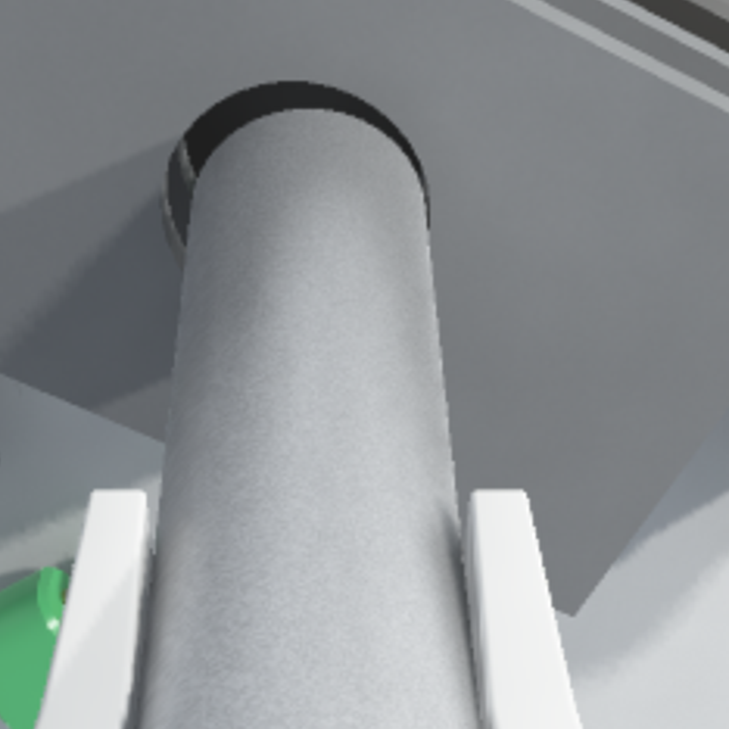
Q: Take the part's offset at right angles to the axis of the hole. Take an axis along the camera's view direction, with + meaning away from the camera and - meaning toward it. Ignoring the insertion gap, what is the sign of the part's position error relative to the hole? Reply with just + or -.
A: -

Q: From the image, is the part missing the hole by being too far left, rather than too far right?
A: No

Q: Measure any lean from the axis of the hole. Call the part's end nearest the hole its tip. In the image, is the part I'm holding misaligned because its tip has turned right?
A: No

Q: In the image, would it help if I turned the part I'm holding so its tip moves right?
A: Yes

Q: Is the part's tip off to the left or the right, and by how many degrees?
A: The left, 3.3°

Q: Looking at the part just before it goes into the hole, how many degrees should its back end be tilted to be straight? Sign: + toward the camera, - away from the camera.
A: +3.5°
